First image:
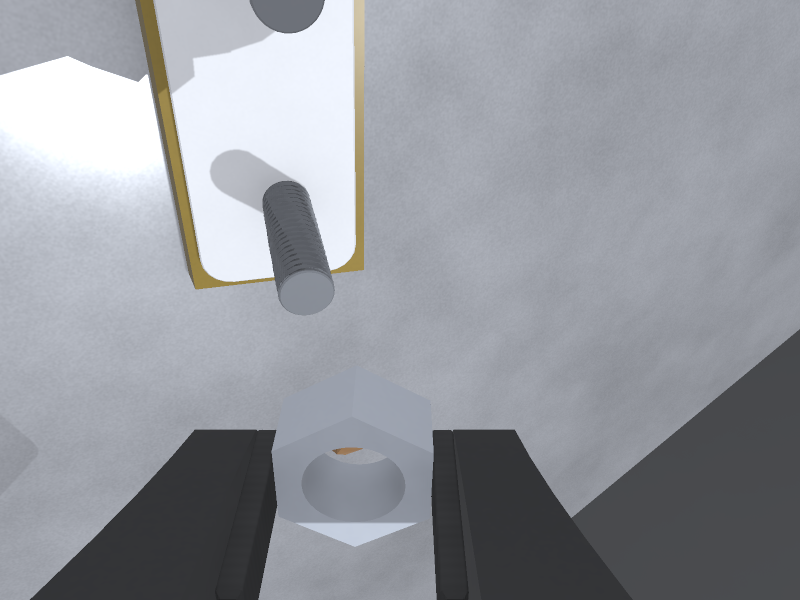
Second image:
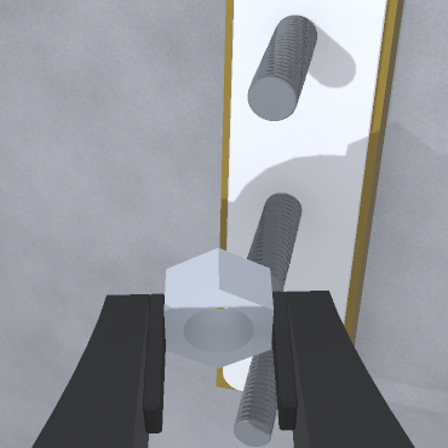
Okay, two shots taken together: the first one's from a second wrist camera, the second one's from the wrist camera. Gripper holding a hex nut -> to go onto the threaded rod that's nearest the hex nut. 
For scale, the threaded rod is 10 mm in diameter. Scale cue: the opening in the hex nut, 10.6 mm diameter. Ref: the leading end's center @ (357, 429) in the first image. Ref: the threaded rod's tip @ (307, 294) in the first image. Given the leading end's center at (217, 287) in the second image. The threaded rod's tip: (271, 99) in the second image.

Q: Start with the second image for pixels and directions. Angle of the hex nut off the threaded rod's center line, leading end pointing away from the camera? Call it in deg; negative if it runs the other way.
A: -4

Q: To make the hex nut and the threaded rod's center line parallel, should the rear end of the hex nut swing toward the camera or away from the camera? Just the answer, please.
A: toward

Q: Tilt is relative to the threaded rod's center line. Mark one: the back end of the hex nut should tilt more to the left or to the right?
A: left

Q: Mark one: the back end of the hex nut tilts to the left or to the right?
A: right

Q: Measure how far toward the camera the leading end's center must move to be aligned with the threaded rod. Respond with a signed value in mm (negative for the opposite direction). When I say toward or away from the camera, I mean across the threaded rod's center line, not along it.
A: 12
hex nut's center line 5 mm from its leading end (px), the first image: (355, 461)
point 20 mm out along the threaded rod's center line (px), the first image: (325, 375)
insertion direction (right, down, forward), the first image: [-0.24, -0.61, 0.76]
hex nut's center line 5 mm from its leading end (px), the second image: (218, 312)
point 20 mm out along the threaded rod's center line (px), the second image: (251, 153)
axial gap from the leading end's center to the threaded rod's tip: 41 mm
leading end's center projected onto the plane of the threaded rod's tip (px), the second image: (265, 152)
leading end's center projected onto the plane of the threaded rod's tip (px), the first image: (307, 234)

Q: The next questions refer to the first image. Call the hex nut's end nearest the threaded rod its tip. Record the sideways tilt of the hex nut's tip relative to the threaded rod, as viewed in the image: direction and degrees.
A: Right, 13°
